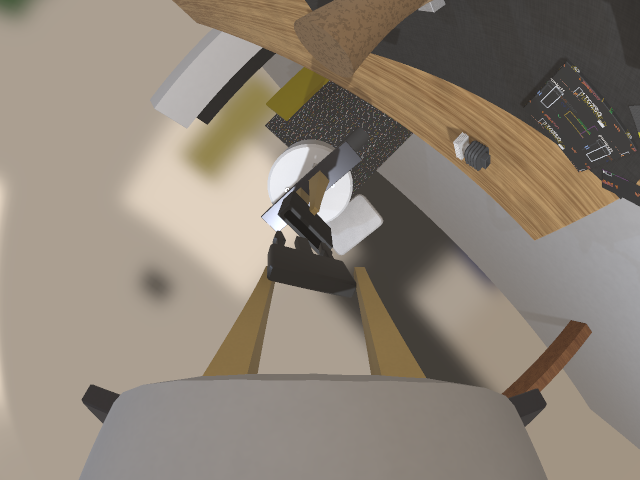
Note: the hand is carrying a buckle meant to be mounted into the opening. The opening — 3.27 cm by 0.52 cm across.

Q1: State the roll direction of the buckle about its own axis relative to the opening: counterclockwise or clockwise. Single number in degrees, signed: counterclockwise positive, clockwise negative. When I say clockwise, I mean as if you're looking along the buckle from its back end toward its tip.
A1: +29
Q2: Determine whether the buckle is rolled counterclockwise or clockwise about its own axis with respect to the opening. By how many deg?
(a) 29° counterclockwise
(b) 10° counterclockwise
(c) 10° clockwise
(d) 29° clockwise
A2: a
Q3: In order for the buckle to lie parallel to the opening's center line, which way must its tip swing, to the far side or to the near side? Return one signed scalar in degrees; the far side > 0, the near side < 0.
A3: -8
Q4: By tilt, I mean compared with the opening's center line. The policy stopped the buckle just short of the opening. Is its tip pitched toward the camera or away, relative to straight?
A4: Its tip is pitched away from the camera.
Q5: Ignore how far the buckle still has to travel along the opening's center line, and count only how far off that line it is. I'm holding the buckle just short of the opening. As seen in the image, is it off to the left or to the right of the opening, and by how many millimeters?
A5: To the left, 2.3 mm
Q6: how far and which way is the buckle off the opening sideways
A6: 2.3 mm left
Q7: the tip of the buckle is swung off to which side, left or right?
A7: left
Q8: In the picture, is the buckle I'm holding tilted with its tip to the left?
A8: Yes
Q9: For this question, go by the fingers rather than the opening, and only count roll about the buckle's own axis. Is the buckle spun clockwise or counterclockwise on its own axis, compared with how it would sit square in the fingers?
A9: Clockwise
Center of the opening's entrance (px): (305, 231)
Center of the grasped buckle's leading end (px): (300, 240)
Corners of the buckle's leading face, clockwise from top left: (276, 230), (326, 243), (323, 250), (274, 237)
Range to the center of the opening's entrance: 15.6 cm
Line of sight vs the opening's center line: 24°
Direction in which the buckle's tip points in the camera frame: [-0.17, -0.32, 0.93]
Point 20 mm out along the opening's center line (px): (304, 247)
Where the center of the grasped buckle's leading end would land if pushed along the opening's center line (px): (301, 233)
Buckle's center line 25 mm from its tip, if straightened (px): (297, 263)
